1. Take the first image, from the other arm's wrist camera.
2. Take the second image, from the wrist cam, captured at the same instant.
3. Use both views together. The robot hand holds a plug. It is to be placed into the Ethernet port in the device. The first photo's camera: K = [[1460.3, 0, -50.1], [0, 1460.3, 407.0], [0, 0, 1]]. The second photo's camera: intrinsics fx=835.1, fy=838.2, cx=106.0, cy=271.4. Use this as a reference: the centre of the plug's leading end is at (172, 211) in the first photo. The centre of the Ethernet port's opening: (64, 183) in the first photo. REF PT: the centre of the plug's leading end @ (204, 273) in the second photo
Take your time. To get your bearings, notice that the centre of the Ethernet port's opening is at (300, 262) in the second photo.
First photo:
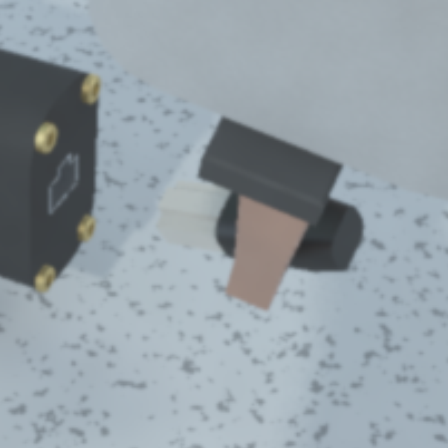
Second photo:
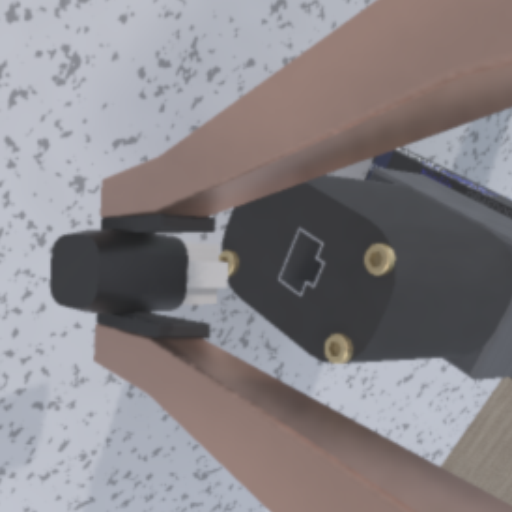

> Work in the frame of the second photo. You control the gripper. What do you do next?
Tilt the plug's rear end 17° away from the viewer, pivoting on its leading end. Roll it 26° clockwise, as seen from its rear end. Move the plug 3 mm toward the top of the picture and 4 mm toward the viewer. Then push it straight in.
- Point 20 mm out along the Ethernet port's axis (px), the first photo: (149, 210)
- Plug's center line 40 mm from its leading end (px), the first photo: (345, 238)
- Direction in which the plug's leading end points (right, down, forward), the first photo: [-0.74, -0.21, 0.63]
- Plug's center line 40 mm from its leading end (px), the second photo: (76, 271)
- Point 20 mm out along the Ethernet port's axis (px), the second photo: (231, 258)
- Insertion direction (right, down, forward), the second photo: [0.82, 0.02, 0.57]
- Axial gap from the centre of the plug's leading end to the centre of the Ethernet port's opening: 23 mm
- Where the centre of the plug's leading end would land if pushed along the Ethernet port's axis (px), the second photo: (285, 276)
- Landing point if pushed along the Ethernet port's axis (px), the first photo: (73, 181)

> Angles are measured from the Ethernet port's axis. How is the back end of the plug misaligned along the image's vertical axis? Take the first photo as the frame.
Tilted up

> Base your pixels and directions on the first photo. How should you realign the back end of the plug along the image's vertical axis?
Tilt it down
